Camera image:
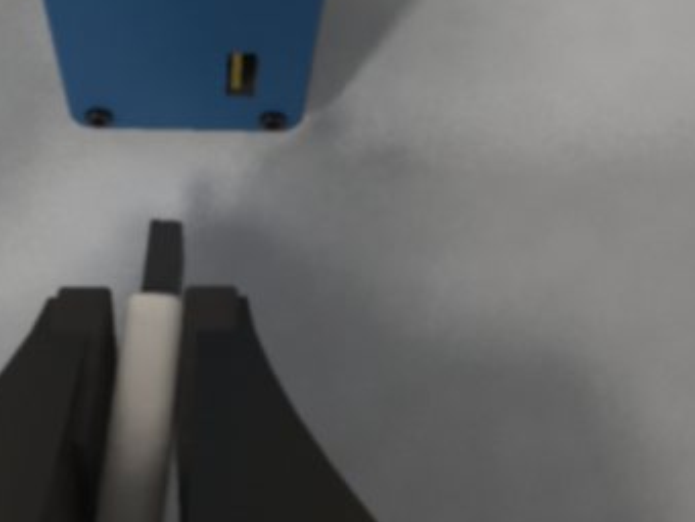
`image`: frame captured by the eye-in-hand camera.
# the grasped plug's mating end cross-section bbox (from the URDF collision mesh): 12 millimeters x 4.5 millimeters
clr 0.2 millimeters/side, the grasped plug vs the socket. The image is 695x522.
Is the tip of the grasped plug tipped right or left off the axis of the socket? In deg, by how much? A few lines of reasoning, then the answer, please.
Tip at (168, 239)
30 mm back along its center line: (143, 450)
If it were straight, that would be at (159, 454)
The difference has a component of 15.4 px left
At about 7.87 px/mm, that's 15.4 / 7.87 = 2.0 mm
Its rear end leans asin(2.0 / 30) = 4° that way, so its tip points right
Answer: Right, 4°
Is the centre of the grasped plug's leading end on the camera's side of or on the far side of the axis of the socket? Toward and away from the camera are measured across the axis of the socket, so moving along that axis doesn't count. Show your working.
Tip at (168, 239), socket at (241, 75)
Gap along the axis ≈ 30.3 mm
Pushed straight in, it lands at (175, 65)
Its miss has a component of 8.4 px towards the camera
Scale that way ≈ 3.51 px/mm
Offset = 8.4 / 3.51 = 2.4 mm
Answer: Camera's side
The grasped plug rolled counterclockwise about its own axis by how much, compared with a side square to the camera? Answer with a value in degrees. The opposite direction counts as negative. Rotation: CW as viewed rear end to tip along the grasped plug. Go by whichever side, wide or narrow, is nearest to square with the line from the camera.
6
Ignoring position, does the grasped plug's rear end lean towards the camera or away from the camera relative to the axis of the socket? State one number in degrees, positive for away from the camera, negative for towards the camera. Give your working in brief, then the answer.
If it were straight, the grasped plug would be seen about 66° from end-on
It's seen about 63° from end-on
Its rear end leans 66 - 63 = 3° towards the camera, so its tip points away from the camera
Answer: -3
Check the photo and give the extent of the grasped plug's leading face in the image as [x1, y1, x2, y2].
[150, 218, 185, 259]
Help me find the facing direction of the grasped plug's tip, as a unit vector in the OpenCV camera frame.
[0.08, -0.83, 0.55]
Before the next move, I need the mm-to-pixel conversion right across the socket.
6.1
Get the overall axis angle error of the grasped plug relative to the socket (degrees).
5°
